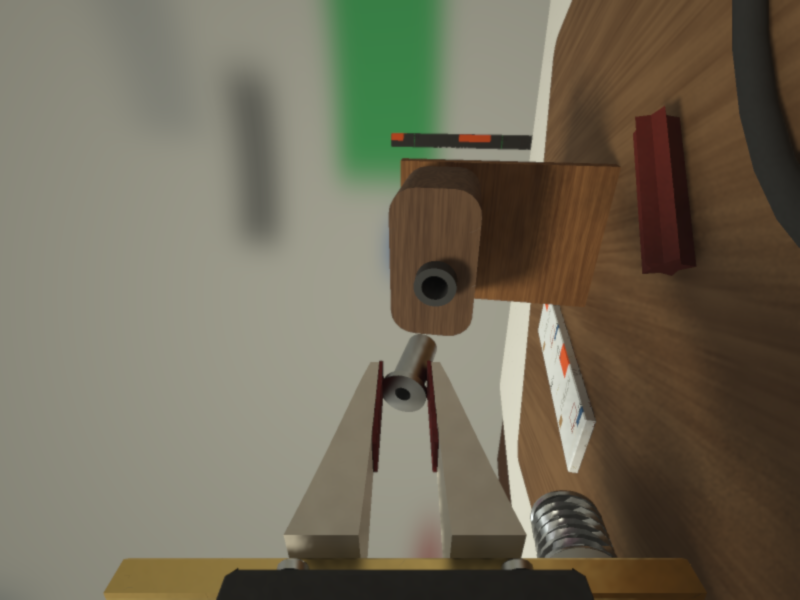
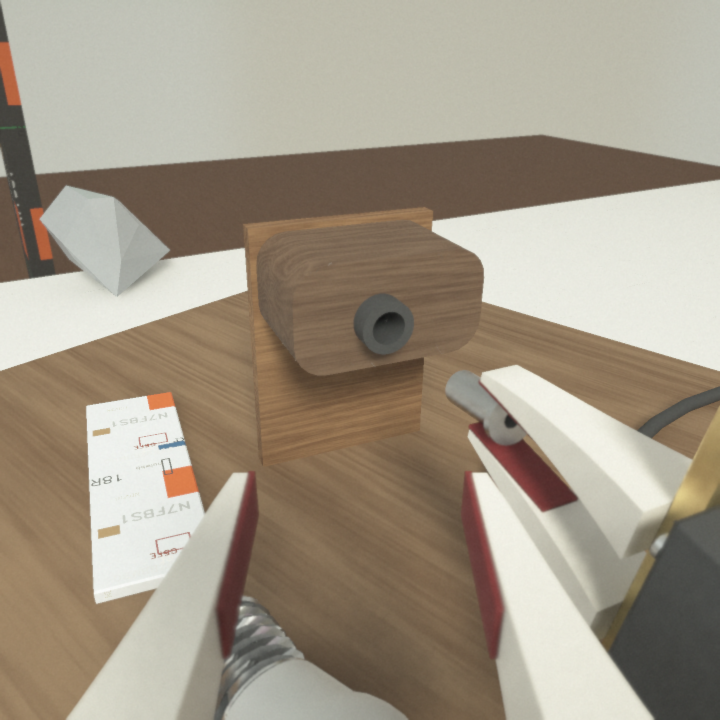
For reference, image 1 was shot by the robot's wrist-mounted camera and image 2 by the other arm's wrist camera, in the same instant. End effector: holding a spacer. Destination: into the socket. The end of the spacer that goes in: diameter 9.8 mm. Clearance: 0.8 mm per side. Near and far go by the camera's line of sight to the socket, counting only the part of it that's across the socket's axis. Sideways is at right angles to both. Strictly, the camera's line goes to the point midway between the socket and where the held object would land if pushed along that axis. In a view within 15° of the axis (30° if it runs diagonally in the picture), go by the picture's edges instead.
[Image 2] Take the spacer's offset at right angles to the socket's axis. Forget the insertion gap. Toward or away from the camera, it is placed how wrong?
Too far away from the camera
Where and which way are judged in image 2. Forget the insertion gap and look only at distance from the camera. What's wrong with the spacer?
Too far from the camera.
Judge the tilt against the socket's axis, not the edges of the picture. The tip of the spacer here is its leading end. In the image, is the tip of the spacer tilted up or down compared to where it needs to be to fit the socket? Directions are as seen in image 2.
down
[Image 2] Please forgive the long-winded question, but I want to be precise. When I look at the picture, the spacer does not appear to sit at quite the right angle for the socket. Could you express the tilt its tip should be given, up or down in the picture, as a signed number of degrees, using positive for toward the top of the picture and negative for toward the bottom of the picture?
+5°
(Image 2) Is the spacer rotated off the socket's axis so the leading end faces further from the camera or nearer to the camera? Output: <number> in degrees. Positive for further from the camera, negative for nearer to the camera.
+5
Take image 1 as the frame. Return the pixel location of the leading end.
[422, 346]
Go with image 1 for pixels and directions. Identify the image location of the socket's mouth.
[434, 288]
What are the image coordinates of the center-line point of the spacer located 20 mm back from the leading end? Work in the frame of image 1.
[405, 387]
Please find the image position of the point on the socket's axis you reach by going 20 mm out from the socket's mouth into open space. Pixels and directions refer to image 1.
[429, 312]
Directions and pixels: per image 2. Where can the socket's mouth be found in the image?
[388, 328]
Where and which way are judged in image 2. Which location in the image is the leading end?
[461, 387]
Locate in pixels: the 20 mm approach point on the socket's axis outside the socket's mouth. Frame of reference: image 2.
[418, 353]
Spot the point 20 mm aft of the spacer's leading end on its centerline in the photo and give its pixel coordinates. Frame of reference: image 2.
[505, 415]
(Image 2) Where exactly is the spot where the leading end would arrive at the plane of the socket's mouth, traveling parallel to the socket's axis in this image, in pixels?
[391, 328]
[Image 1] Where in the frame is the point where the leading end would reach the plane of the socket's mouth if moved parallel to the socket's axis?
[434, 285]
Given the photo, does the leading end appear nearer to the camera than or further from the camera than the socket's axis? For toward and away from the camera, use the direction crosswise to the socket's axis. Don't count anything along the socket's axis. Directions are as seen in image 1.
Nearer
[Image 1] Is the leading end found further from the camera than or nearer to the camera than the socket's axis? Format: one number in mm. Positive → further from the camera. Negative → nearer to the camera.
-1.0
